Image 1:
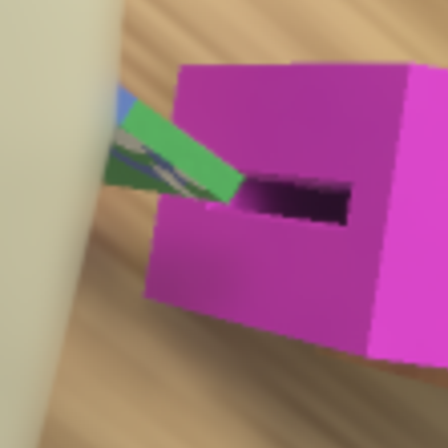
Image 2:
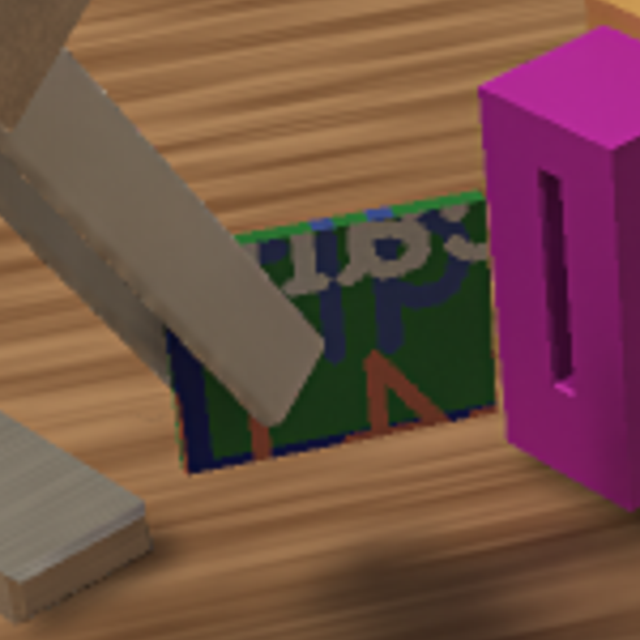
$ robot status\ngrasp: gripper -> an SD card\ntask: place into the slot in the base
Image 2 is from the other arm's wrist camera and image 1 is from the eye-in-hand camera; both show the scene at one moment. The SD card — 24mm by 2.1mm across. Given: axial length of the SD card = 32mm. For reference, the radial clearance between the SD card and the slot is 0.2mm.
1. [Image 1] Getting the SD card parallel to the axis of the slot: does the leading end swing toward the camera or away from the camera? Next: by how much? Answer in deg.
1° toward
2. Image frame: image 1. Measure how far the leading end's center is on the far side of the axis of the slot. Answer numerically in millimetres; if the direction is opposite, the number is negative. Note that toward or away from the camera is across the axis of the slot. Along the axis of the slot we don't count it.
-2
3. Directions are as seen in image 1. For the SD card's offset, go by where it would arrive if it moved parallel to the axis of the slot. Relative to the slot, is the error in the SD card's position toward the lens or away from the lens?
Toward the lens
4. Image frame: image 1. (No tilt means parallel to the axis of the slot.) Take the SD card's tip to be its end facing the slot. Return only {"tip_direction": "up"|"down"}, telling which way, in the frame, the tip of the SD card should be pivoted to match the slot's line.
{"tip_direction": "up"}
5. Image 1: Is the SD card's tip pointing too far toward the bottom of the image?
Yes
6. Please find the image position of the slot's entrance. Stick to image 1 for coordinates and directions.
[274, 197]
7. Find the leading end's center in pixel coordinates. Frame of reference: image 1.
[167, 181]
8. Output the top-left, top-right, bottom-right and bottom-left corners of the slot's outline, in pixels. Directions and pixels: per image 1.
[213, 173], [349, 188], [343, 225], [208, 205]
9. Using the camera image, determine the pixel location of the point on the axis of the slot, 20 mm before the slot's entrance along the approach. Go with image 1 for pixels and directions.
[7, 154]
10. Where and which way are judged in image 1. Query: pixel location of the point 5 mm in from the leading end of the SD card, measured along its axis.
[111, 141]
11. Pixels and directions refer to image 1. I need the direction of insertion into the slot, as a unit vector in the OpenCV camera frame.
[0.91, 0.18, 0.37]
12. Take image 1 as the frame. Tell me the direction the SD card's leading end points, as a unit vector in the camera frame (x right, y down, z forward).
[0.75, 0.57, 0.32]
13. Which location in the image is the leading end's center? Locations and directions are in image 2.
[489, 303]
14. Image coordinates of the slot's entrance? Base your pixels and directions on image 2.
[556, 285]
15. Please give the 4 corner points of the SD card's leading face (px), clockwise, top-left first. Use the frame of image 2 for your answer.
[480, 189], [486, 199], [497, 413], [491, 402]
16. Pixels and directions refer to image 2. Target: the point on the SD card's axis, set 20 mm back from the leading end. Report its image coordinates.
[291, 341]
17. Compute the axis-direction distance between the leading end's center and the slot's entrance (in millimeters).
9
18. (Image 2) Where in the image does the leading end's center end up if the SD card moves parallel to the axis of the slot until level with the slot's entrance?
[555, 267]
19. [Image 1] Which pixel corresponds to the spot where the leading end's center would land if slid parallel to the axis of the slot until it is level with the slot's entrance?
[285, 200]
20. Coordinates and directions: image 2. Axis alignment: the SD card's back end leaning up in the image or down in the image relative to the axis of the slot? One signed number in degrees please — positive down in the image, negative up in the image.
-16
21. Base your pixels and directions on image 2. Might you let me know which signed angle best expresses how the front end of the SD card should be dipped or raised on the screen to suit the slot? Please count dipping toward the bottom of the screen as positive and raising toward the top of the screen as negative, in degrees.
-16°
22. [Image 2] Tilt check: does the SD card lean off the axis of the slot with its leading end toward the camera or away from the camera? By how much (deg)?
19° toward
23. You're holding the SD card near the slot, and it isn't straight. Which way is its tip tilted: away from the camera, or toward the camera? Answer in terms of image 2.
toward
